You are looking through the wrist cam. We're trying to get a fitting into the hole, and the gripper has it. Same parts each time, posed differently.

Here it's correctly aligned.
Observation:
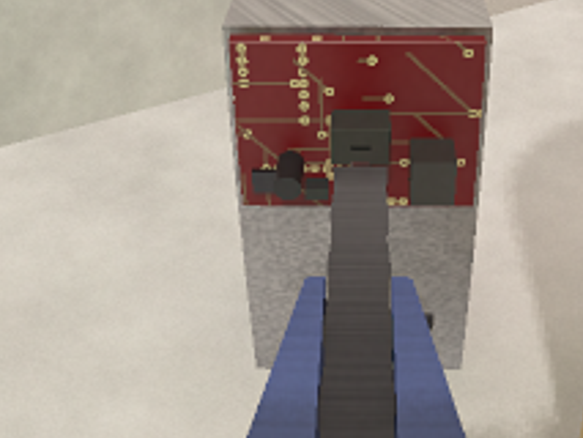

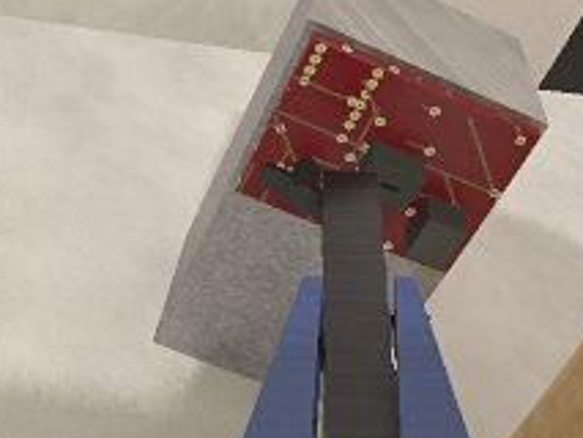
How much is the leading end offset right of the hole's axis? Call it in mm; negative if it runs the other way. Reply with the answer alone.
-7.5

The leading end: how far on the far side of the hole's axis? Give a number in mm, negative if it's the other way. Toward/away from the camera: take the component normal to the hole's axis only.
-4.6

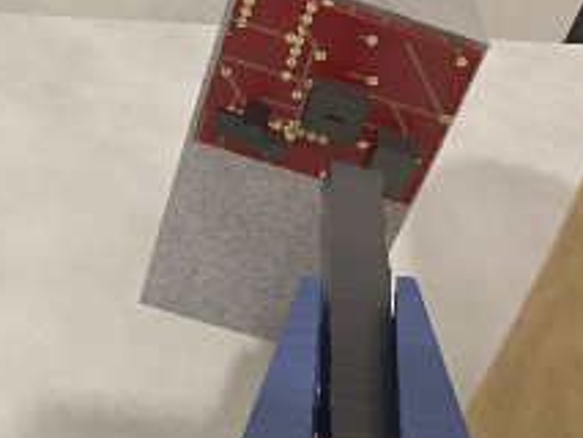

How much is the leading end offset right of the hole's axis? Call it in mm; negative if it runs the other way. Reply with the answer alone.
3.2

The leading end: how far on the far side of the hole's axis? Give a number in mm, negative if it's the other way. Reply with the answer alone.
3.0

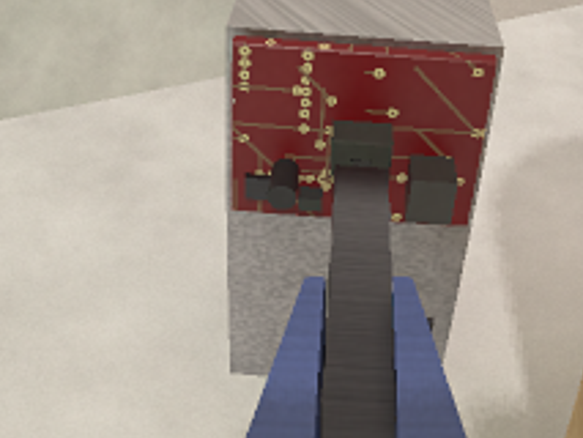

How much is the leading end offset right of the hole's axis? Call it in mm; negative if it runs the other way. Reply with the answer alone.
0.0

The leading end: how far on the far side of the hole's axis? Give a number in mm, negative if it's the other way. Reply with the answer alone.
-0.1

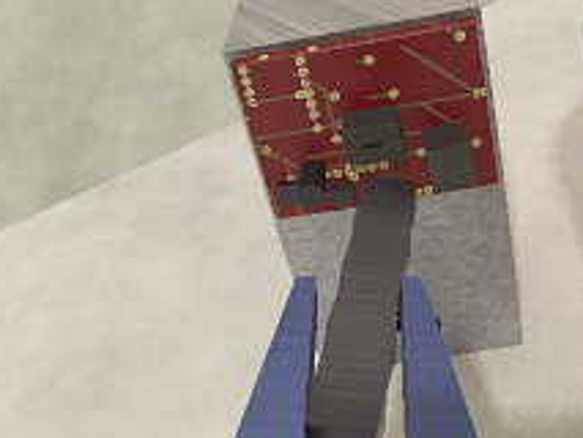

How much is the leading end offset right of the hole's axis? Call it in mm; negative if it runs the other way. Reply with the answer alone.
3.4

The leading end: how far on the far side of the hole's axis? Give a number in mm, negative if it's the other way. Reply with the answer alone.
1.0

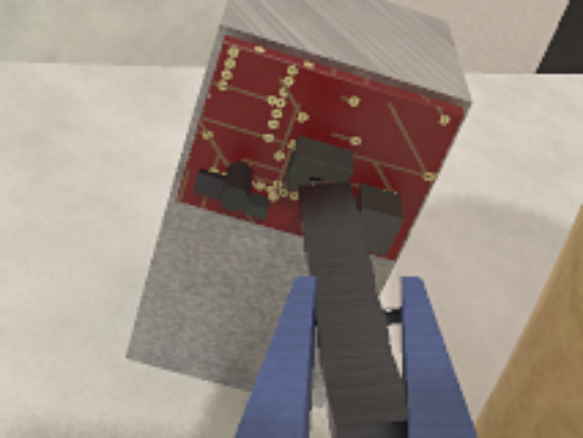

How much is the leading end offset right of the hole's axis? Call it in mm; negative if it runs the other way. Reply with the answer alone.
0.7

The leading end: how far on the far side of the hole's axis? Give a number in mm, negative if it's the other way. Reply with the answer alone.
-2.0

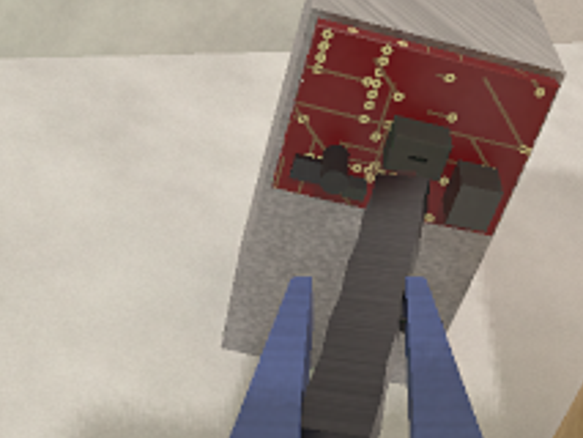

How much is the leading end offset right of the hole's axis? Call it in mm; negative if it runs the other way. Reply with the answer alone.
-2.1

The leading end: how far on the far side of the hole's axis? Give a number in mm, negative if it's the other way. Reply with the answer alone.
-0.9

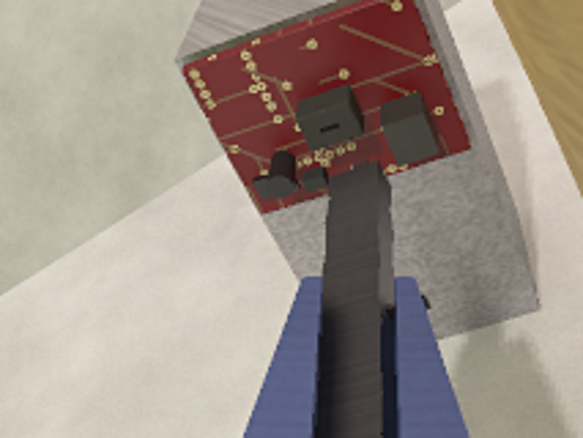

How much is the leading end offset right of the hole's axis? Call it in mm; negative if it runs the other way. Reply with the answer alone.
5.8

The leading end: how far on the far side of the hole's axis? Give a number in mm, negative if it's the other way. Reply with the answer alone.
0.7
